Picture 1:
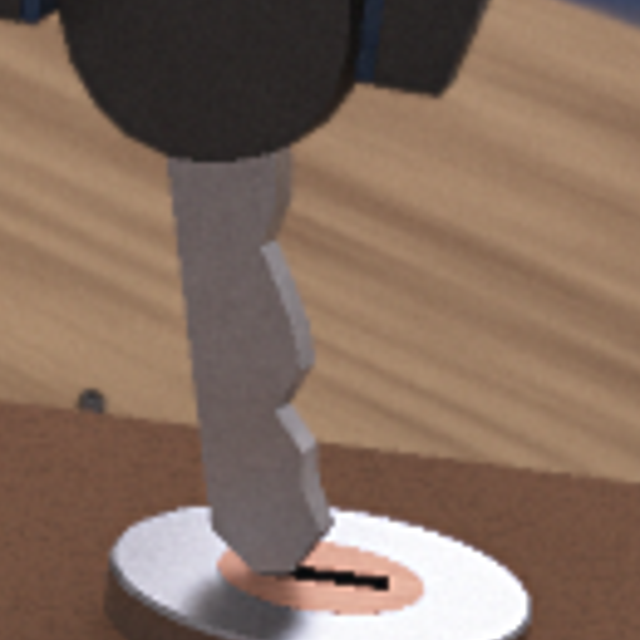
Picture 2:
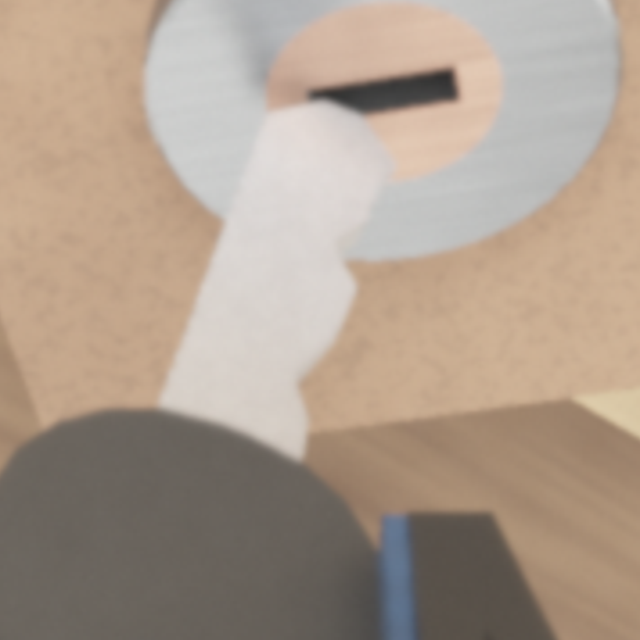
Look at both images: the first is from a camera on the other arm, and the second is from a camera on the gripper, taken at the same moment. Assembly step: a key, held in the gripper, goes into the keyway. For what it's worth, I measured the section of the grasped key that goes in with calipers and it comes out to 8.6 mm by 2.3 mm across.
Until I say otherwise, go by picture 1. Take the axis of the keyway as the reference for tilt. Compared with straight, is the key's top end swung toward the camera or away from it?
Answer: The top end is swung away from the camera.
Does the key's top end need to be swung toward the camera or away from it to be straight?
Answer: The top end needs to be swung toward the camera.
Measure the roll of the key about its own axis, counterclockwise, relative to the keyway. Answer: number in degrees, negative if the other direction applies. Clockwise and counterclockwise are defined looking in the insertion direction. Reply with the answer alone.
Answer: -27
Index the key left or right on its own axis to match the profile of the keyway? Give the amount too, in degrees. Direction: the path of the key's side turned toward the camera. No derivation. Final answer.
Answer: right, 27°
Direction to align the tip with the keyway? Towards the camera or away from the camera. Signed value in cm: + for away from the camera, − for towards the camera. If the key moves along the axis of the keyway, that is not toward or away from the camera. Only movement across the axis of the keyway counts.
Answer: 0.12
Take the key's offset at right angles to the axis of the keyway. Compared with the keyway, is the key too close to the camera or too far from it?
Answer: Too close
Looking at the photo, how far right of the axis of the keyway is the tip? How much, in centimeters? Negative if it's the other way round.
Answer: -0.30
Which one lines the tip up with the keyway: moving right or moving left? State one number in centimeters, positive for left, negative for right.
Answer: -0.30
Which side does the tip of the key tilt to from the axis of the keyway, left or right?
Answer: right
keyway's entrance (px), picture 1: [321, 576]
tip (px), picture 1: [278, 569]
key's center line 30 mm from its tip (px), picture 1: [228, 139]
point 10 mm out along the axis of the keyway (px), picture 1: [340, 440]
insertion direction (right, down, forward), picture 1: [-0.12, 0.93, 0.34]
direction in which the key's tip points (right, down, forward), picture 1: [0.12, 0.96, 0.25]
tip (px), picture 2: [337, 121]
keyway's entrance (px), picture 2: [383, 95]
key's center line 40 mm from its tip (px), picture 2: [175, 598]
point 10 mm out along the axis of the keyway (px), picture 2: [392, 207]
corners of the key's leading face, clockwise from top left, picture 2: [324, 100], [362, 116], [351, 141], [312, 126]
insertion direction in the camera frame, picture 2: [0.00, -0.79, 0.61]
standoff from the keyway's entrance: 0.05 cm
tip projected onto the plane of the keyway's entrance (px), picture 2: [337, 115]
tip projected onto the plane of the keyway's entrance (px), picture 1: [277, 575]
